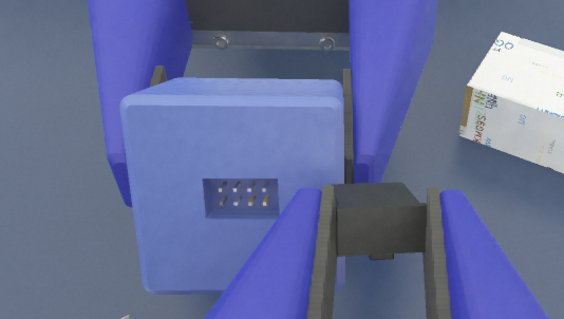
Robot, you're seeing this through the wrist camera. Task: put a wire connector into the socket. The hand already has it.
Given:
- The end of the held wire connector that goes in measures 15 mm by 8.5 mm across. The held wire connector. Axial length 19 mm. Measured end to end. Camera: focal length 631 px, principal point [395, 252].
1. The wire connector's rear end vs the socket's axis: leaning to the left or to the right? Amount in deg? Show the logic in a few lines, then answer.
Leading end at [366, 202]
10 mm back along its center line: [374, 216]
If it were straight, that would be at [368, 216]
The difference has a component of 5.8 px to the right
At about 5.12 px/mm, that's 5.8 / 5.12 = 1.1 mm
Its rear end leans asin(1.1 / 10) = 6° that way, so its leading end points to the left
=> right, 6°

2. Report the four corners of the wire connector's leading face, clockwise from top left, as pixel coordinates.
[330, 183], [402, 181], [401, 220], [330, 223]

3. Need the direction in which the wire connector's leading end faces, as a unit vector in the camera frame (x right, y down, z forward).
[-0.20, -0.34, 0.92]

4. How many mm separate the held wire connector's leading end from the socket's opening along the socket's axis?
1.5 mm

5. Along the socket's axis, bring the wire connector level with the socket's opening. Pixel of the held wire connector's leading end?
[366, 200]
